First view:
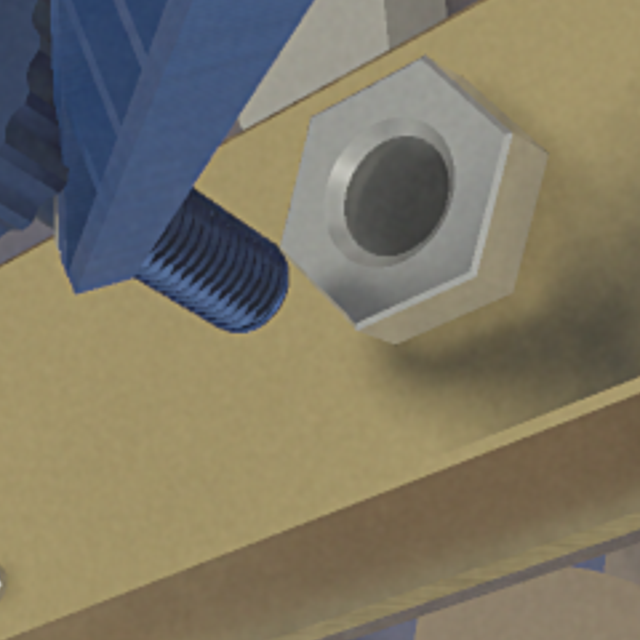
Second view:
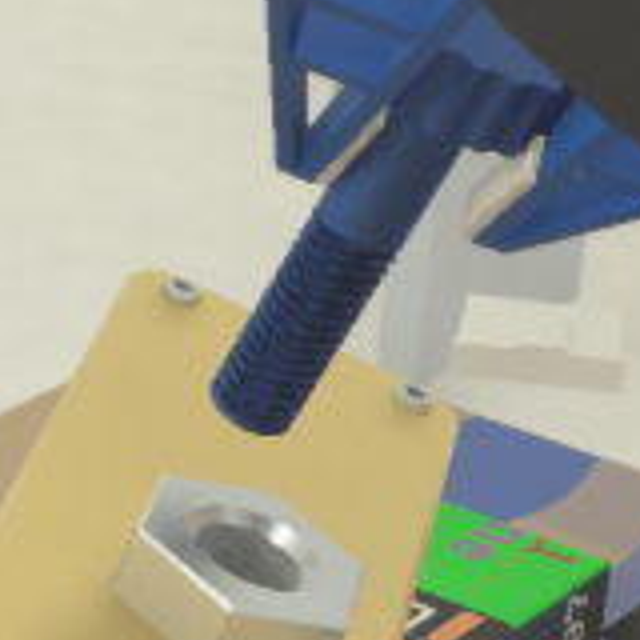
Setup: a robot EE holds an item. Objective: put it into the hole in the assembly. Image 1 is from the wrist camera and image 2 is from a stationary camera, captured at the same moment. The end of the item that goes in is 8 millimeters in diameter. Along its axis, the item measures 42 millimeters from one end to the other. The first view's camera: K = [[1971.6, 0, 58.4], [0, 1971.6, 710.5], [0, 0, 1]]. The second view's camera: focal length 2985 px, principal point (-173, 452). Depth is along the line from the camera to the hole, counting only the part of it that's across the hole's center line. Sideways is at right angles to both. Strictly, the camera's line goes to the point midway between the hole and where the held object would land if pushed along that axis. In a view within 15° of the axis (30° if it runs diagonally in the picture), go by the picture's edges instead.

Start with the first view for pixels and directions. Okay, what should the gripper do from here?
Swing the item's rear end 7 degrees down in the image, pivoting on its tip. Shift the item 10.8 mm up in the image and 4.2 mm towards the camera. Then push it straight in.
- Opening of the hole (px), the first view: (388, 192)
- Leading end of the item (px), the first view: (248, 287)
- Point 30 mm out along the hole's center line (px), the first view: (156, 82)
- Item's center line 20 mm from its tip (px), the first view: (107, 197)
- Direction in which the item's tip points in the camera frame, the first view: [0.58, 0.15, 0.80]
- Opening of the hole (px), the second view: (254, 547)
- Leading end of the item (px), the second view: (249, 407)
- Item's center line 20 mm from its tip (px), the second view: (358, 227)
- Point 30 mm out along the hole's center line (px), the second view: (406, 244)
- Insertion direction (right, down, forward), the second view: [-0.32, 0.80, 0.50]
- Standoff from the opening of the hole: 6.5 mm
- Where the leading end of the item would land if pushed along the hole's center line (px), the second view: (219, 468)
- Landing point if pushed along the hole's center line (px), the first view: (293, 304)

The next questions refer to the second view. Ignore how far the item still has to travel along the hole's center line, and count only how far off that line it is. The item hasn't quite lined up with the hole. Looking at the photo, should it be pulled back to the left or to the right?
It should be pulled back to the right.

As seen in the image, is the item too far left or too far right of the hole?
Too far left

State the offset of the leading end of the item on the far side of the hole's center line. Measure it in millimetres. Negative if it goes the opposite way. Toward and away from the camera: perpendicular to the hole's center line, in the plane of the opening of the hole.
10.1

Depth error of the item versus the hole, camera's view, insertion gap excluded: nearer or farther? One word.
farther
